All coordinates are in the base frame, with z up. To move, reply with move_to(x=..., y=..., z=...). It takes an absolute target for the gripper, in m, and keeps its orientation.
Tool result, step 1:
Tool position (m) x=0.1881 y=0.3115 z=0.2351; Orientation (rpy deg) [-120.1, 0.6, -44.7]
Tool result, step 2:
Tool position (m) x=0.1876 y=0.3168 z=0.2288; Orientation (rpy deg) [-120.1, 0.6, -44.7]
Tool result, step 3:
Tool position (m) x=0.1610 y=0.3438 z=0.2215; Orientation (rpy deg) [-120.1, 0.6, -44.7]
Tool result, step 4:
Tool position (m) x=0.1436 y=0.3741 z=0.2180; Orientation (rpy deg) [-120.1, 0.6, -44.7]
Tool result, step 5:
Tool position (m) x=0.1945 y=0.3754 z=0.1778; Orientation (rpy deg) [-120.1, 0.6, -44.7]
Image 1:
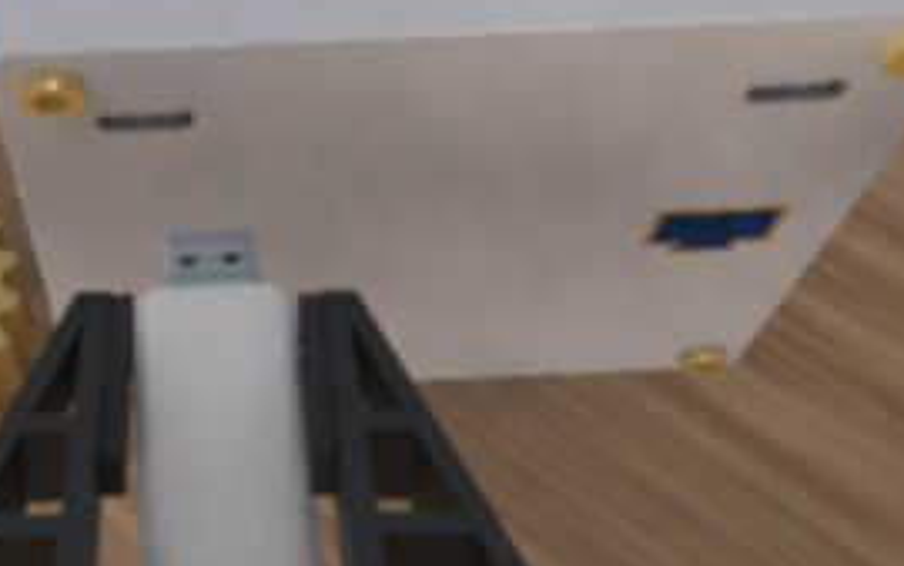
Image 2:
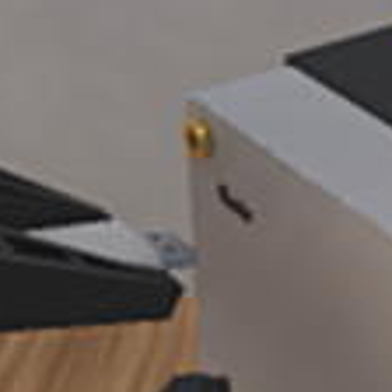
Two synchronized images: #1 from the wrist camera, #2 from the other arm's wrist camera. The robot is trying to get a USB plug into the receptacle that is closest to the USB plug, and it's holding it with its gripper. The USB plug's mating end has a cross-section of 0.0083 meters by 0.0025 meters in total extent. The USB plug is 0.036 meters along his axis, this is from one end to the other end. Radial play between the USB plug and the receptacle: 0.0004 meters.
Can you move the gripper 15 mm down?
move_to(x=0.1945, y=0.3754, z=0.1628)
